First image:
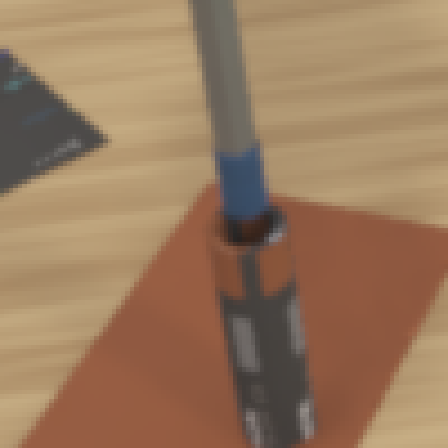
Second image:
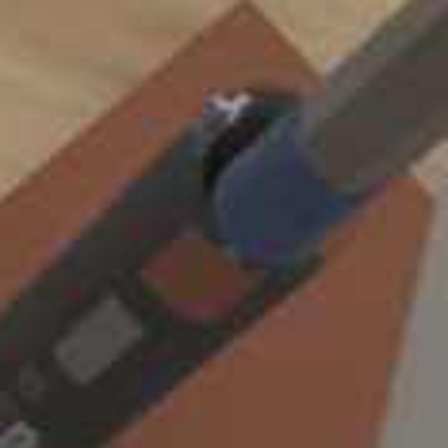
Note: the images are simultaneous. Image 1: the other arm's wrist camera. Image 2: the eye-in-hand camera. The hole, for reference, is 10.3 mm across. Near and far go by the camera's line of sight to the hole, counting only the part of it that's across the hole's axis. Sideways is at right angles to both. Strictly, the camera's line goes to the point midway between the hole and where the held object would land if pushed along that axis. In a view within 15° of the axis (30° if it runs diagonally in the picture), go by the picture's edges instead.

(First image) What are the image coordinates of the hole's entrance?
(245, 226)
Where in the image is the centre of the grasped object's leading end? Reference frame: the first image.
(246, 207)
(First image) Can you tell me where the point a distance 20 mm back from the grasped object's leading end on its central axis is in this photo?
(231, 114)
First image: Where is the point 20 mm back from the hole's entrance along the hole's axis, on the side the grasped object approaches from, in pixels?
(230, 134)
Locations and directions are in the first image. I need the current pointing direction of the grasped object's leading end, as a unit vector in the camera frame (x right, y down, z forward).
[0.05, 0.76, 0.65]
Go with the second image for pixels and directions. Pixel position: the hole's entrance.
(274, 179)
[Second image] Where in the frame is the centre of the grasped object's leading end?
(262, 216)
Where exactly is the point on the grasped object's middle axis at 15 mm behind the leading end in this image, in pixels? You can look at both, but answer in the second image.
(352, 136)
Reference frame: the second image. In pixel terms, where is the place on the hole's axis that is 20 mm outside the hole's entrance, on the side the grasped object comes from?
(395, 69)
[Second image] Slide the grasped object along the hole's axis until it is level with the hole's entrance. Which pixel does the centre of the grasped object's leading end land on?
(255, 222)
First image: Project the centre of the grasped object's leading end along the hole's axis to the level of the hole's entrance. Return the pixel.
(247, 212)
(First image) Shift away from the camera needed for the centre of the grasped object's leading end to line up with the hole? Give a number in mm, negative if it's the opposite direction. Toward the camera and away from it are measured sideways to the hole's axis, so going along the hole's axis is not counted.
-3.6
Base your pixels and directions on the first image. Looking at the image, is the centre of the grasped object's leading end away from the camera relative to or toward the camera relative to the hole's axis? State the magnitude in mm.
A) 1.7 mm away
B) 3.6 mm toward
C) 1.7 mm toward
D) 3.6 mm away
D
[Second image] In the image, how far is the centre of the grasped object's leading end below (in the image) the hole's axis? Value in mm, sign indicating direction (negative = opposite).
+1.4
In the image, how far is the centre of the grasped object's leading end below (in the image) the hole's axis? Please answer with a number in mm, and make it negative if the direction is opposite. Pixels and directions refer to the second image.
+1.4
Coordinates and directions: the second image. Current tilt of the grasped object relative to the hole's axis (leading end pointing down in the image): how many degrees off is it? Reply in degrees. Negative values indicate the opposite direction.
0
